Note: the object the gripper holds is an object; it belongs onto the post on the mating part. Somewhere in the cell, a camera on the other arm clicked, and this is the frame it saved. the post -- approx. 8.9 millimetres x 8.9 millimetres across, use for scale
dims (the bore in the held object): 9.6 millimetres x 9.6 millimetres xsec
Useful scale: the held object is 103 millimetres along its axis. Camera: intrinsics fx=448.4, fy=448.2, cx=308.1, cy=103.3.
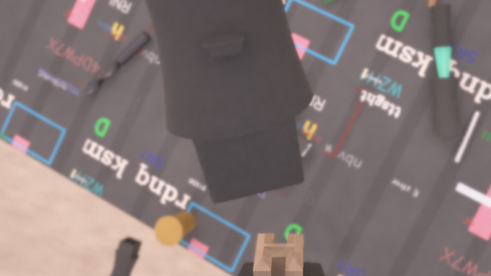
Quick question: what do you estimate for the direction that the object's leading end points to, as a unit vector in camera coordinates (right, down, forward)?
[0.11, 0.83, 0.54]

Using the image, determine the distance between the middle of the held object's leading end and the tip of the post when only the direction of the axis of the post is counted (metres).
0.0192

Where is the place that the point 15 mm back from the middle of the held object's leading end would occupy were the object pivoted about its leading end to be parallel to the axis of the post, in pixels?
(247, 82)

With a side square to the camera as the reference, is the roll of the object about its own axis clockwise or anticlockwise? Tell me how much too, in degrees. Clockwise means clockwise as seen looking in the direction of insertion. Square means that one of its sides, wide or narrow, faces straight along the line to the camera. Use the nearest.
1.3° clockwise

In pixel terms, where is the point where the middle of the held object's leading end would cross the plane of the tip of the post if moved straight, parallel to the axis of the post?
(260, 248)

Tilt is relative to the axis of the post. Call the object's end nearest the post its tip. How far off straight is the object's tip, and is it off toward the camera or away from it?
2.8°, away from the camera

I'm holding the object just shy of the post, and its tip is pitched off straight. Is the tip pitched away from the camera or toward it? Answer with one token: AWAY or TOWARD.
AWAY

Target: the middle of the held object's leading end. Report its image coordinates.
(253, 164)

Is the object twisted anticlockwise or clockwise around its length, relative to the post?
anticlockwise

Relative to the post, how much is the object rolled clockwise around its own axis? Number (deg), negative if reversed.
-12.9

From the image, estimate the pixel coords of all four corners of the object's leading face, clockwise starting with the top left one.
(208, 148), (288, 130), (306, 183), (211, 206)

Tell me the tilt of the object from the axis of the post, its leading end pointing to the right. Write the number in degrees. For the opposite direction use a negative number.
+6.6

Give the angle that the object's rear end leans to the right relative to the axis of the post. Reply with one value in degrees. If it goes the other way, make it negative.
-6.6

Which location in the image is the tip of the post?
(279, 245)

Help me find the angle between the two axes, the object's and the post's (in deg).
7.2
